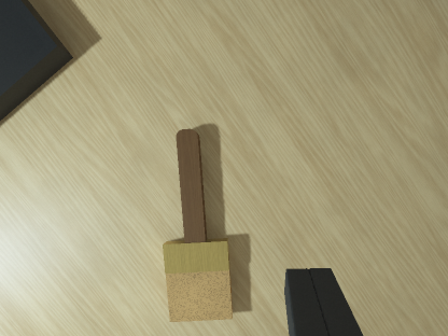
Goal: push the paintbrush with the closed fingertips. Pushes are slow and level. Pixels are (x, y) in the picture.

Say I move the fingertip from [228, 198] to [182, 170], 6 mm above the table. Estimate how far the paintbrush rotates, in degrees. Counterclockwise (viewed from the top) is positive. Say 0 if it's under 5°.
16

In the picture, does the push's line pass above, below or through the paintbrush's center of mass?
Above it

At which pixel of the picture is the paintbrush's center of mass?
[196, 248]

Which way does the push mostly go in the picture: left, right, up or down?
left
